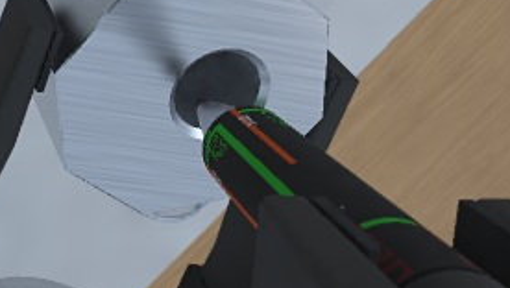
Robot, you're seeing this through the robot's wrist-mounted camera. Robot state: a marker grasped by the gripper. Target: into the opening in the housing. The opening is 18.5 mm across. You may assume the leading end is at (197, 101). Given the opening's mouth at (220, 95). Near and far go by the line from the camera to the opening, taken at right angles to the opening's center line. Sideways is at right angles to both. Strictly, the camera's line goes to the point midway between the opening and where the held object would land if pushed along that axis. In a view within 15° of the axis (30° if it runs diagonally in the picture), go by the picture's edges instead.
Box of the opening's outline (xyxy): [176, 55, 263, 133]
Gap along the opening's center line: 2 mm
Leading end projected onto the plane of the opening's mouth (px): (193, 96)
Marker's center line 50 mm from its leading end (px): (282, 182)
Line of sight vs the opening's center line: 38 degrees
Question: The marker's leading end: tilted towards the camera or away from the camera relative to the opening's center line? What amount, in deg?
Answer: Away, 18 degrees
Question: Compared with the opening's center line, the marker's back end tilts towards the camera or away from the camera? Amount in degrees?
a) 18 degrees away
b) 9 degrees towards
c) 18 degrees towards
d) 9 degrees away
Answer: c
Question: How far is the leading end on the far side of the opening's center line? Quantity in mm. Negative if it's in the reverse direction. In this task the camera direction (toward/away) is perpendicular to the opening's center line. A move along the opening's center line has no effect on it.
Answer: -4
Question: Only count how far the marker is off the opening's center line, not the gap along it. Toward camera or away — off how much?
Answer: 4 mm toward the camera.
